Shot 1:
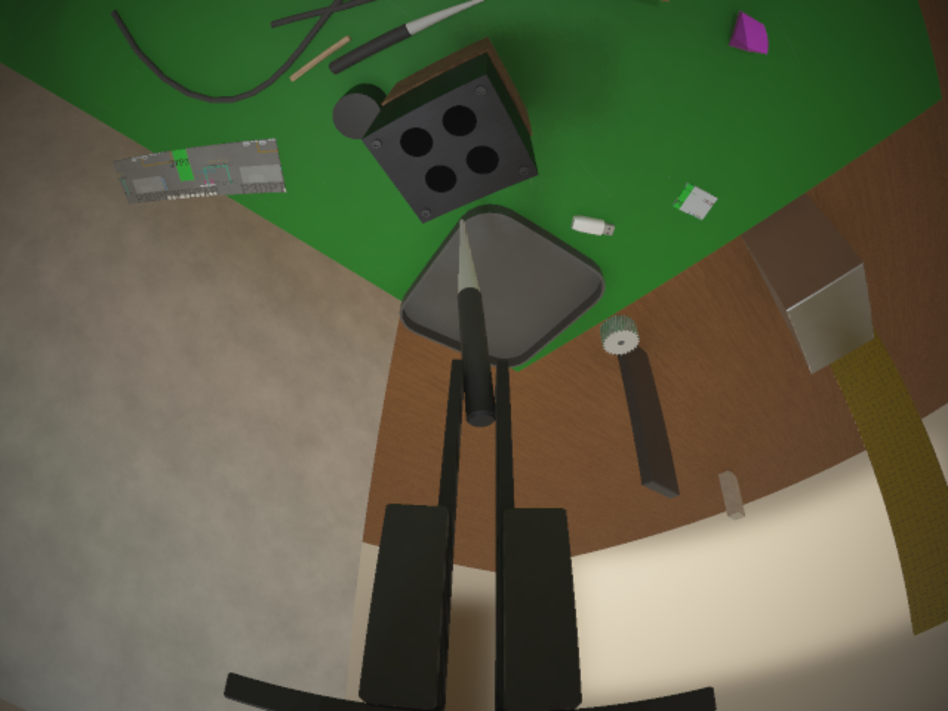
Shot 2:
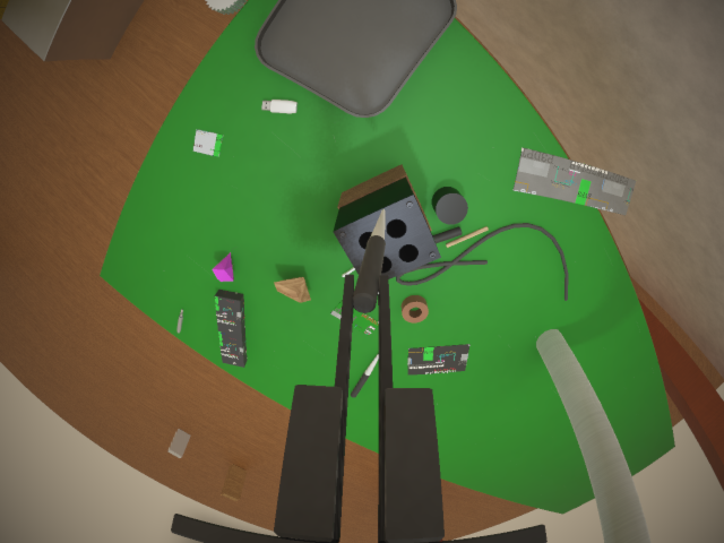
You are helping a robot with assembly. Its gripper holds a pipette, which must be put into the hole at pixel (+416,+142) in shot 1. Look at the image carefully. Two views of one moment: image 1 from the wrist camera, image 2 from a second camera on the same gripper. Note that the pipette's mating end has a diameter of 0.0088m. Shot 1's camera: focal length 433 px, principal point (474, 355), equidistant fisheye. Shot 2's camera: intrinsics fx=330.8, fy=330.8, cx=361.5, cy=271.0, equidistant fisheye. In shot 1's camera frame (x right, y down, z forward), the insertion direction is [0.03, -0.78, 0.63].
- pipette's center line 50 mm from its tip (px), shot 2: (377, 240)
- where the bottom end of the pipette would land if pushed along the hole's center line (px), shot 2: (383, 205)
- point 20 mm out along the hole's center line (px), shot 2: (411, 266)
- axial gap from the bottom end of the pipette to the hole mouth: 10.4 mm
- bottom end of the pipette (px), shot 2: (383, 210)
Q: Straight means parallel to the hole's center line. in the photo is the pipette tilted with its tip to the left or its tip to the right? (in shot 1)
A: left
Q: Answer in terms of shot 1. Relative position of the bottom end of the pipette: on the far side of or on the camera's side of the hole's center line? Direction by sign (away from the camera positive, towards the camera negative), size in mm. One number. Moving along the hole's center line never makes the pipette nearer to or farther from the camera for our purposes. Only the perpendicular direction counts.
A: 32.5
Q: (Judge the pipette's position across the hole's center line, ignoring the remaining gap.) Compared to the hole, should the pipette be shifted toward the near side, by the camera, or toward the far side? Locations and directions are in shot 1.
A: Toward the near side, 32.5 mm.
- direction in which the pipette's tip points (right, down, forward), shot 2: [0.13, -0.49, 0.86]
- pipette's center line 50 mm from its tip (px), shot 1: (468, 288)
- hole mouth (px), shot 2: (408, 253)
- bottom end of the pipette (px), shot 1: (462, 220)
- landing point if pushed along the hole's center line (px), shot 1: (463, 209)
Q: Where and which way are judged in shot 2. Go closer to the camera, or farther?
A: Farther.
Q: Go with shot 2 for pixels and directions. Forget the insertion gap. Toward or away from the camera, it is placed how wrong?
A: Too much toward the camera
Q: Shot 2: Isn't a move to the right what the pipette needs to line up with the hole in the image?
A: Yes
